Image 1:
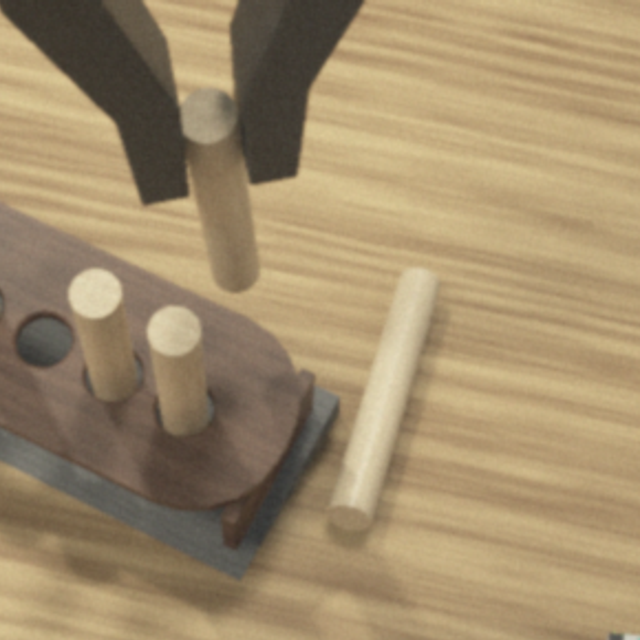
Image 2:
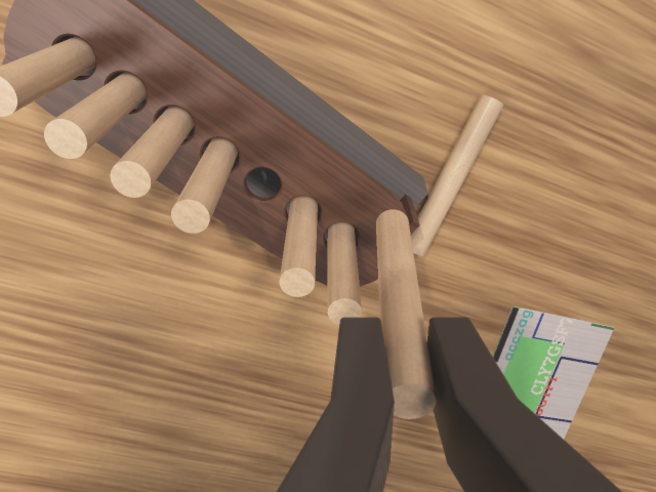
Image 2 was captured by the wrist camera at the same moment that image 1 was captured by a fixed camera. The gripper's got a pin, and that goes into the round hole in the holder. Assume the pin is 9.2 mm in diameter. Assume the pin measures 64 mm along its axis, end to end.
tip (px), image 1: (236, 270)
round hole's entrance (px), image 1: (43, 339)
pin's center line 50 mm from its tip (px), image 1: (214, 153)
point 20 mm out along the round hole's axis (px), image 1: (31, 300)
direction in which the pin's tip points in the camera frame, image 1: [0.14, 0.21, 0.97]
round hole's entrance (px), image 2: (263, 185)
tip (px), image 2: (392, 223)
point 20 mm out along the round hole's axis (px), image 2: (255, 214)
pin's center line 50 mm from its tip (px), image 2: (404, 348)
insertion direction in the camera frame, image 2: [0.00, -0.51, 0.86]
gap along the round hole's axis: 21.5 mm
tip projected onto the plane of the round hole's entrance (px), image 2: (385, 191)
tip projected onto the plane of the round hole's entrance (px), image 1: (237, 314)
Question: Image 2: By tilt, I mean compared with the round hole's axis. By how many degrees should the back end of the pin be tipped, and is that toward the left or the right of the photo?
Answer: 3°, toward the right.
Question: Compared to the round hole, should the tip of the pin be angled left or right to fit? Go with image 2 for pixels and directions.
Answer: Left.
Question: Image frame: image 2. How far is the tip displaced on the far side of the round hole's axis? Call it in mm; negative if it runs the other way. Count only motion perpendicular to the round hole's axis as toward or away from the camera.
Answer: 1.6
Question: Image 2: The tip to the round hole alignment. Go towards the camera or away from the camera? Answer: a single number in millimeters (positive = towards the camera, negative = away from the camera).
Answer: 1.6
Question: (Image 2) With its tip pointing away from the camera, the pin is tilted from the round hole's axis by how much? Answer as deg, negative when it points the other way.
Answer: -2
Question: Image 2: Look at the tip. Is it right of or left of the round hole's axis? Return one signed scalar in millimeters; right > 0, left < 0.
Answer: 38.6
